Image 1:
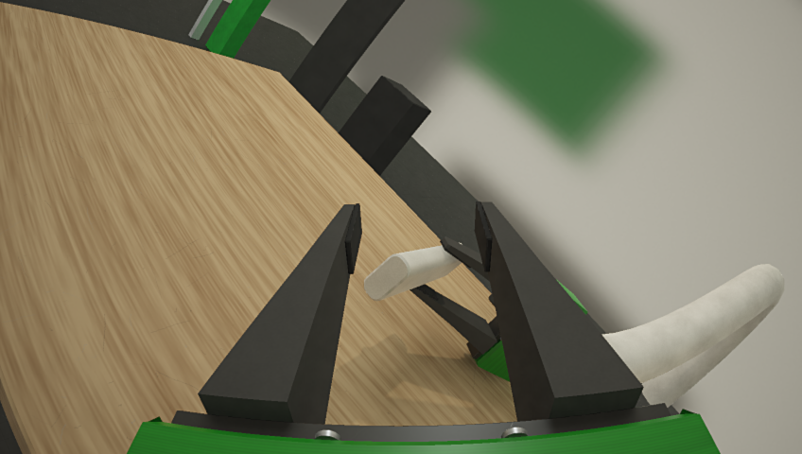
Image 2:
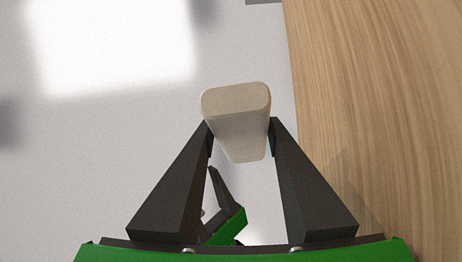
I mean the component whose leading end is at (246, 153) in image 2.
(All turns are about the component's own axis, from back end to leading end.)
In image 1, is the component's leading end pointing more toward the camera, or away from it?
Toward

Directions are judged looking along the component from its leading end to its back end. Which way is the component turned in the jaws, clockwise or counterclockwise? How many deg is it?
Clockwise, 6.0°
